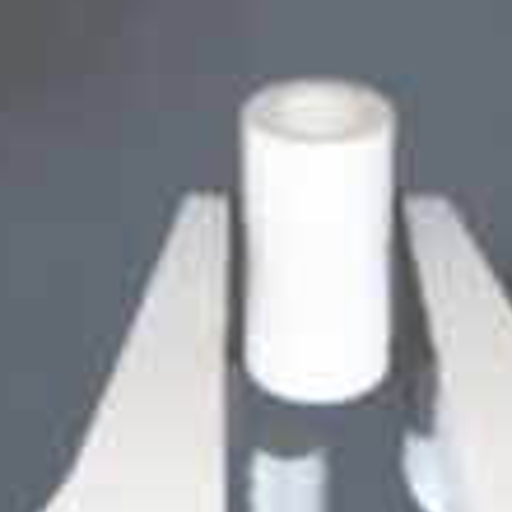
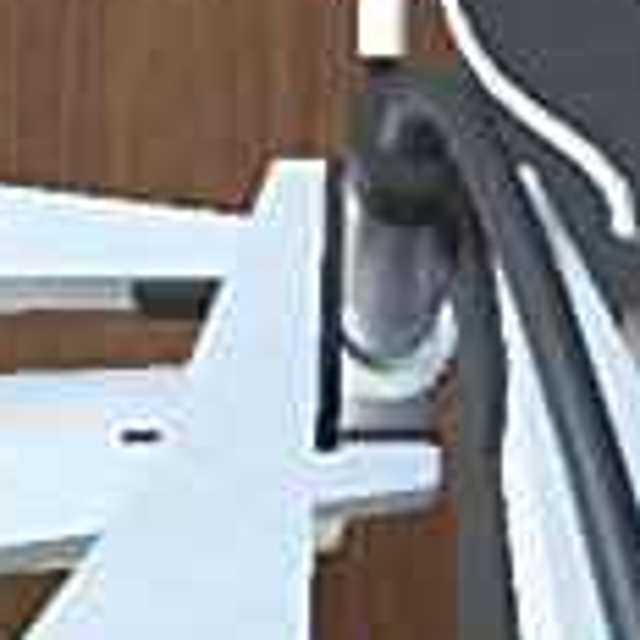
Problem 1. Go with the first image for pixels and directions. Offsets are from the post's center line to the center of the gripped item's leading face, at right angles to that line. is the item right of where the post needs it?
yes
